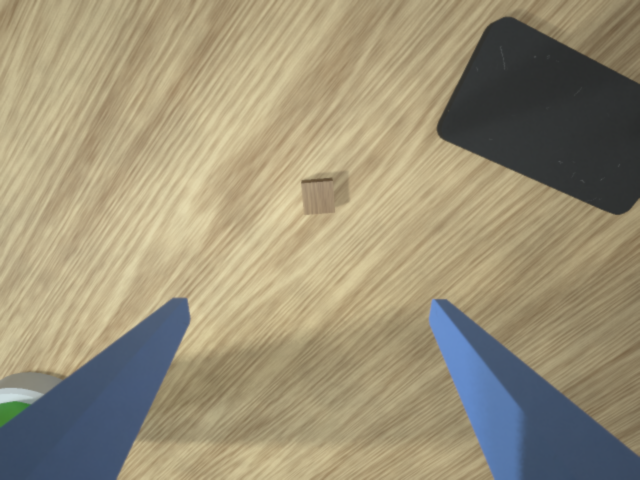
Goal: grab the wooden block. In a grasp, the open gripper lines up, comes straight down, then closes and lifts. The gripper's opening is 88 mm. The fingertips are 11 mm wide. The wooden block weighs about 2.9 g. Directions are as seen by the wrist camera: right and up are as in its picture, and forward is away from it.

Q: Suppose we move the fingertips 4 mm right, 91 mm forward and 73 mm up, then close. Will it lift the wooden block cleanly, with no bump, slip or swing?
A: No.

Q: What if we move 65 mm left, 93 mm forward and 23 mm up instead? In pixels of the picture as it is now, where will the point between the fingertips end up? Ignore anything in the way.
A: (214, 242)

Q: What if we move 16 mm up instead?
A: (310, 264)

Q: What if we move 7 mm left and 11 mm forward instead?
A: (294, 303)

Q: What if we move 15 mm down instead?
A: (310, 351)
